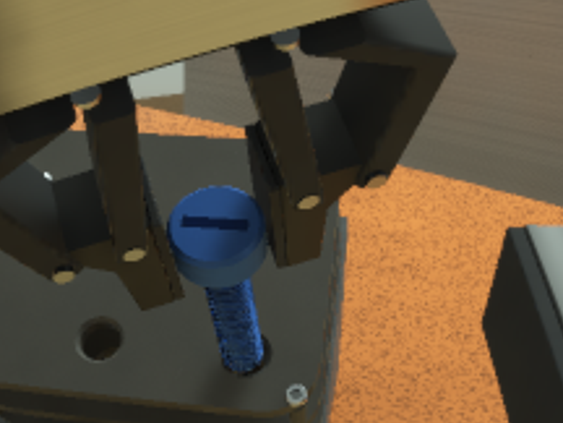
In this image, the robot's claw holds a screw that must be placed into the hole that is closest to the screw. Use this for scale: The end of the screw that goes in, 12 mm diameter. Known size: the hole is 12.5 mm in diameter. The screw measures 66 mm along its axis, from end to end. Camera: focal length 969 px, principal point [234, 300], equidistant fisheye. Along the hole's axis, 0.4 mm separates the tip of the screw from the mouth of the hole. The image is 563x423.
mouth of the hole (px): [245, 353]
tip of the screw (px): [242, 354]
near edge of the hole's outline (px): [250, 373]
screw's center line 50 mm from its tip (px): [222, 261]
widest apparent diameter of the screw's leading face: 40 px
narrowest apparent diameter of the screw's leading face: 35 px
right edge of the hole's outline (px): [267, 348]
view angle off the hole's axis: 25 degrees
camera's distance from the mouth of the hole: 27.8 cm
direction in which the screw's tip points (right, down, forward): [0.10, 0.50, 0.86]
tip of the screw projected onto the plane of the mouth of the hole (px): [242, 354]
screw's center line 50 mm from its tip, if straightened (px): [224, 268]
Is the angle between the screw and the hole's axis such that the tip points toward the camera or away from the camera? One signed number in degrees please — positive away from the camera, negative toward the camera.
-2
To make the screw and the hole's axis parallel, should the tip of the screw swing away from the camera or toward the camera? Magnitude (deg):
away, 2 degrees
